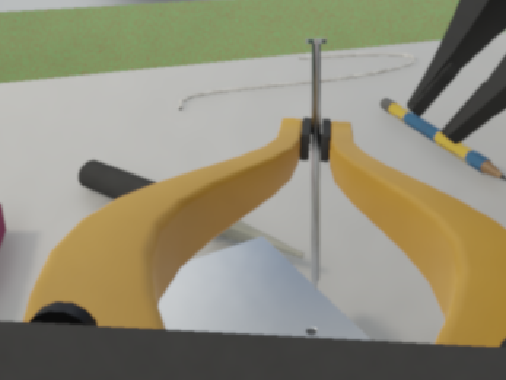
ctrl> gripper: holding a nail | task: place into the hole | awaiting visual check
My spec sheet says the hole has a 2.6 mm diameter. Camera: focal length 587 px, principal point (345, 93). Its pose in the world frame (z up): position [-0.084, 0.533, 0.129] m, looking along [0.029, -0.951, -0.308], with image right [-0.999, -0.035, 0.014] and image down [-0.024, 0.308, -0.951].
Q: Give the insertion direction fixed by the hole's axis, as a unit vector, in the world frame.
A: [0.00, 0.00, -1.00]
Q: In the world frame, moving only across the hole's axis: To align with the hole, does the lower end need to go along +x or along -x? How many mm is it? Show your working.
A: Move right ≈ -0.9 mm, along [-1.00, -0.09, 0.00]
Move farther from the camera ≈ -1.7 mm, along [0.09, -1.00, 0.00]
x: -0.9 × -1.0 + -1.7 × 0.09 = 0.7 mm
Answer: +x, 0.7 mm
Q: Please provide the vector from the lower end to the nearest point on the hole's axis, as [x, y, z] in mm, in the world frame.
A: [0.8, 1.8, 0.0]
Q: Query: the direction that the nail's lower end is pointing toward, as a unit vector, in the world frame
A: [-0.01, 0.18, -0.98]
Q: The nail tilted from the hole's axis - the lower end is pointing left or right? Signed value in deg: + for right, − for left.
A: 0
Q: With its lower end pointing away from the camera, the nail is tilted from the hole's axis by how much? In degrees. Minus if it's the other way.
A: -11
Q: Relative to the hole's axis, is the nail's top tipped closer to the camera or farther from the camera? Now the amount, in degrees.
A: Farther, 11 degrees
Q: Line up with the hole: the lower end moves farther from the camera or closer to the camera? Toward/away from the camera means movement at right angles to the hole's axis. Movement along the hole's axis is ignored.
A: Closer
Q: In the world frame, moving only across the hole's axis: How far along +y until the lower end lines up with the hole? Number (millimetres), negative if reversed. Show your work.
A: Move right ≈ -0.9 mm, along [-1.00, -0.09, 0.00]
Move farther from the camera ≈ -1.7 mm, along [0.09, -1.00, 0.00]
y: -0.9 × -0.09 + -1.7 × -1.0 = 1.8 mm
Answer: 1.8
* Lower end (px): (315, 290)
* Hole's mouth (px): (311, 331)
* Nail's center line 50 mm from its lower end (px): (315, 85)
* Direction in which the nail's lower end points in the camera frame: [-0.01, 0.99, 0.13]
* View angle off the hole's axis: 50 degrees
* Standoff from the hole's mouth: 10.5 mm
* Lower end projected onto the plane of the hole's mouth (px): (315, 326)
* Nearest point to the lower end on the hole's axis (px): (311, 294)
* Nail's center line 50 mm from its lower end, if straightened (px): (314, 93)
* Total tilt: 11 degrees
